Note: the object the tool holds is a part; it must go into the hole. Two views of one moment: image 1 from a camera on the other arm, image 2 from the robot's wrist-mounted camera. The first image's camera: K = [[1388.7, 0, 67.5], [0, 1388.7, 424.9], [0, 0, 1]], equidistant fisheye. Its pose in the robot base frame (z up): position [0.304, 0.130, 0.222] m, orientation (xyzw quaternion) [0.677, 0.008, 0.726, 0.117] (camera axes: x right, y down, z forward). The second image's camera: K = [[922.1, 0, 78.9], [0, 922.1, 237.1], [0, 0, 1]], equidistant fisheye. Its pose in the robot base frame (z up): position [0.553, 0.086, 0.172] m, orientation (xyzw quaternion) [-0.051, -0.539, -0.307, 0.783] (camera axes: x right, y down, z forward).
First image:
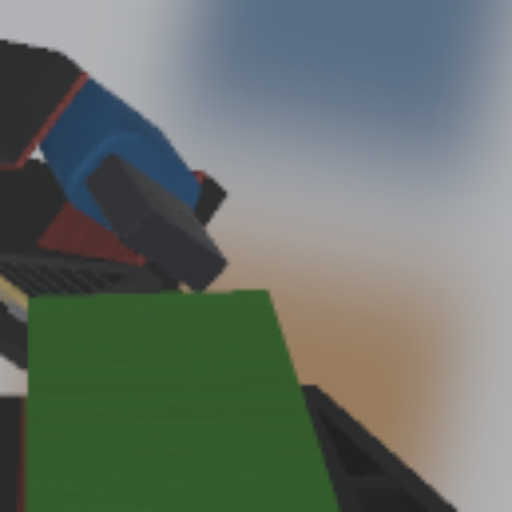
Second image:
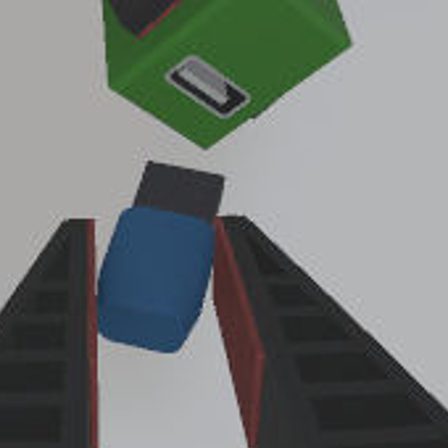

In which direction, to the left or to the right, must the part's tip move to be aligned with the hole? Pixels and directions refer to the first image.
Left
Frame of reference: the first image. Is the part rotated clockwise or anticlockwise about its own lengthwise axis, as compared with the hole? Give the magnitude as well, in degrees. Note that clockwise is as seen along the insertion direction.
Anticlockwise, 43°
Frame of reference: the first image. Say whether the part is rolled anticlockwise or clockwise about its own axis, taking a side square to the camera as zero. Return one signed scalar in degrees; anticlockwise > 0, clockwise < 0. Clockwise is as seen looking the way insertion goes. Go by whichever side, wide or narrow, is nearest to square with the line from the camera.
-18
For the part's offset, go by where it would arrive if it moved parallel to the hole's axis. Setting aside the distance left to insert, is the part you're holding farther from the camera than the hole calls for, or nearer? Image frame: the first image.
Nearer
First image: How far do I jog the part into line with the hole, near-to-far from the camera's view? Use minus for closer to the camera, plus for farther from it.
+8.9 mm
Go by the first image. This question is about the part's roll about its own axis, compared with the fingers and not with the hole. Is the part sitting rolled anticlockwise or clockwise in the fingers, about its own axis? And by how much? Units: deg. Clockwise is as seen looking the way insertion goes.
Clockwise, 1°
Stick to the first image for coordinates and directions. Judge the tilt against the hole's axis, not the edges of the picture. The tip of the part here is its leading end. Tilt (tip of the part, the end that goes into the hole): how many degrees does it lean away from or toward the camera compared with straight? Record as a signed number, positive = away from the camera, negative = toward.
12°
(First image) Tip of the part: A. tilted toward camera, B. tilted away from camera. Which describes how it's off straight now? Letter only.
B
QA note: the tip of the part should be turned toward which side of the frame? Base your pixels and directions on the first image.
Left
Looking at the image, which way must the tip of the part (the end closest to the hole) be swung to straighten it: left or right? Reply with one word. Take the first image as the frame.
left
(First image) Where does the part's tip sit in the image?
(176, 254)
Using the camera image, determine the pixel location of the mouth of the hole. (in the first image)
(148, 389)
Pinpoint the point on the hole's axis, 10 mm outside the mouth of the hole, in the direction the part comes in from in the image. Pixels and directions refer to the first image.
(141, 340)
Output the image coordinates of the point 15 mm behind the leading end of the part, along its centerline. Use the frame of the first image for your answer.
(127, 179)
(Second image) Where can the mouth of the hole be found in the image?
(208, 87)
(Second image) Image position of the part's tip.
(185, 177)
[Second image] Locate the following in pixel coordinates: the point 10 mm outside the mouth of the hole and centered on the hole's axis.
(217, 134)
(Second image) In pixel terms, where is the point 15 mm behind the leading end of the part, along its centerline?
(163, 250)
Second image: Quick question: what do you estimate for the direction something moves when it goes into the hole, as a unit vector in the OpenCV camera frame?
[-0.02, -0.79, 0.61]
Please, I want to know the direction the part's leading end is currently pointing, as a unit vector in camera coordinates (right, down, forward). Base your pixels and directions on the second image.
[0.28, -0.72, 0.63]
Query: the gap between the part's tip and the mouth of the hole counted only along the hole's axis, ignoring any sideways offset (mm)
9.7 mm
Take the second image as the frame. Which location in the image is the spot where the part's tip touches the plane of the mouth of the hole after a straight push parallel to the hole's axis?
(179, 131)
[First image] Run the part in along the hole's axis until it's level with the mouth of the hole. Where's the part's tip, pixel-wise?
(185, 297)
